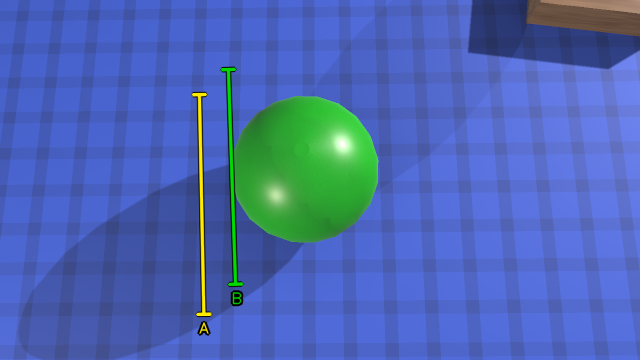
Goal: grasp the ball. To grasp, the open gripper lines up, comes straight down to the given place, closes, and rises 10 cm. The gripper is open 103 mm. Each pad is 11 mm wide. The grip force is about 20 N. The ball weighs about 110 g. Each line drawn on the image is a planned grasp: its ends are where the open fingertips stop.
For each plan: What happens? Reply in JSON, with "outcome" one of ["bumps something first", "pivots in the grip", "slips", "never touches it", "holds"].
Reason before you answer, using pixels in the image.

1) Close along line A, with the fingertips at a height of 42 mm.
Open fingertips: [199, 94] and [203, 314]
Way in: clear.
Between the pads: nothing. They close 9 mm to the side of it.
Answer: {"outcome": "never touches it"}
